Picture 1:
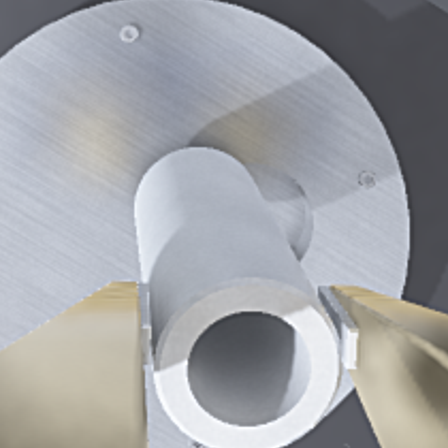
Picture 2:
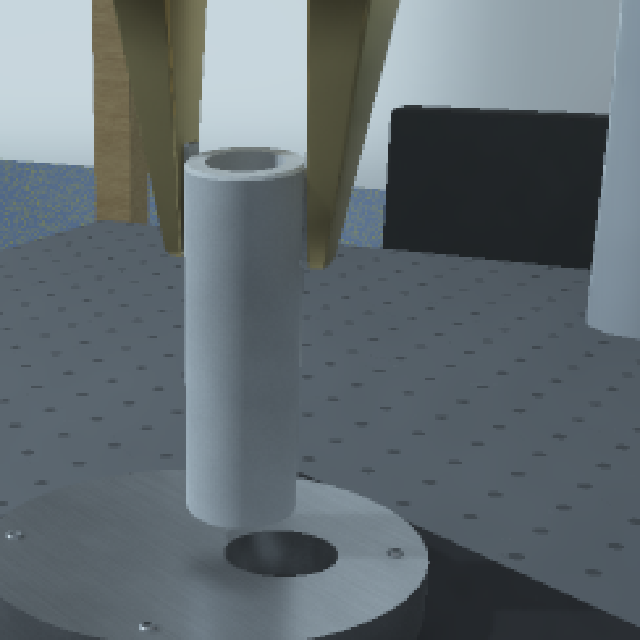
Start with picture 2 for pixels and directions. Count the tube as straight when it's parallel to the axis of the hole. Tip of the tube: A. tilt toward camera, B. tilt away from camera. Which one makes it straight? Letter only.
A
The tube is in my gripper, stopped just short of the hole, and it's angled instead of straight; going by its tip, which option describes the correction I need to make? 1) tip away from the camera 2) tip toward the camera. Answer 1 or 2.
2
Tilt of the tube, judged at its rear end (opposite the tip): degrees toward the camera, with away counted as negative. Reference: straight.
5.9°
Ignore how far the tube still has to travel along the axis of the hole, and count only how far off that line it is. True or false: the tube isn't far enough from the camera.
False
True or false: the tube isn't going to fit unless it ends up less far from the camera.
True
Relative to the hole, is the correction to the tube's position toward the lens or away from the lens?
Toward the lens
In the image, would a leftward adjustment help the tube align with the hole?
No
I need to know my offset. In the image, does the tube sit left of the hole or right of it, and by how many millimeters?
Left of it, 10.1 mm
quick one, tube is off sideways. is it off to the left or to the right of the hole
to the left
